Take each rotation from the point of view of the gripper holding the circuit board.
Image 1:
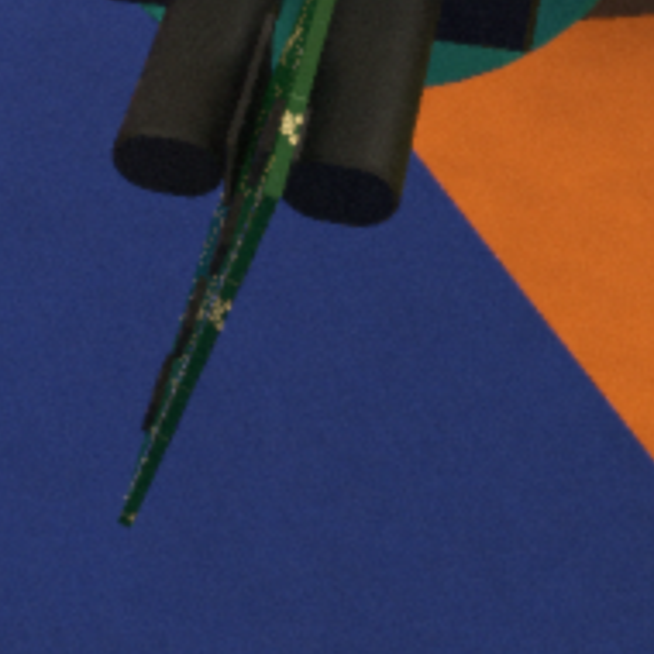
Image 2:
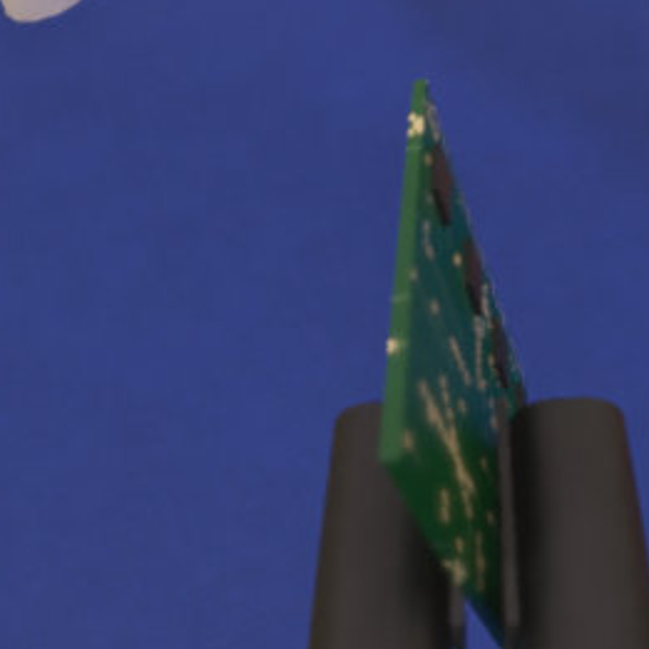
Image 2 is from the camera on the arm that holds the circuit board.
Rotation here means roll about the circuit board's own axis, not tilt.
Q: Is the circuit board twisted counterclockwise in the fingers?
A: yes
